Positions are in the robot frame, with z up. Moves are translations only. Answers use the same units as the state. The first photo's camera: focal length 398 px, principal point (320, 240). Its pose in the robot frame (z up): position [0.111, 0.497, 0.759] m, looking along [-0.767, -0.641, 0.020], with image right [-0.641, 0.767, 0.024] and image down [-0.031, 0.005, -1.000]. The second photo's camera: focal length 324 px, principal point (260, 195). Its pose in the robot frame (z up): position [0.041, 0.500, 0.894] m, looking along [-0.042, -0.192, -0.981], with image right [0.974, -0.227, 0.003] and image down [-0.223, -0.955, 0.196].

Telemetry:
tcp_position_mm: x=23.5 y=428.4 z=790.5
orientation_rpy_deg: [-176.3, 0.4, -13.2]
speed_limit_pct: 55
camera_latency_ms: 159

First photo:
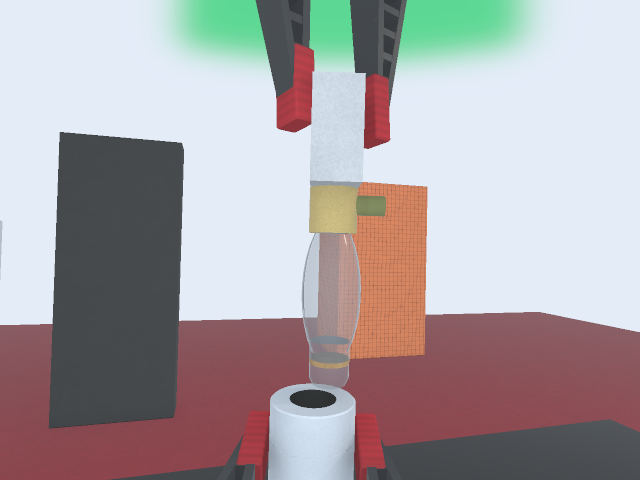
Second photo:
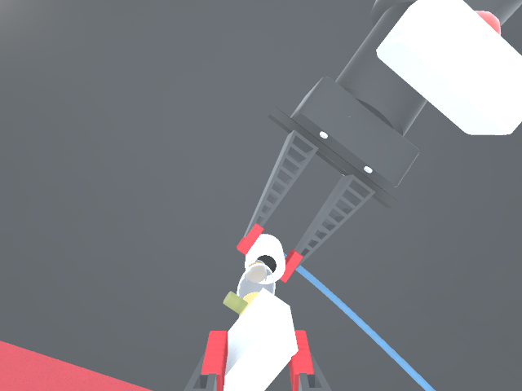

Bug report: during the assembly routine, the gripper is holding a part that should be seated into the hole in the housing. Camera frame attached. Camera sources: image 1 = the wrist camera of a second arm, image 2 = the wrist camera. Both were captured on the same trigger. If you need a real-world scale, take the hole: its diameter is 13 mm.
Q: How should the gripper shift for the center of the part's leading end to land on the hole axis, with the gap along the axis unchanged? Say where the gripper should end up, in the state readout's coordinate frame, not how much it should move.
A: x=28.6 y=427.1 z=790.5
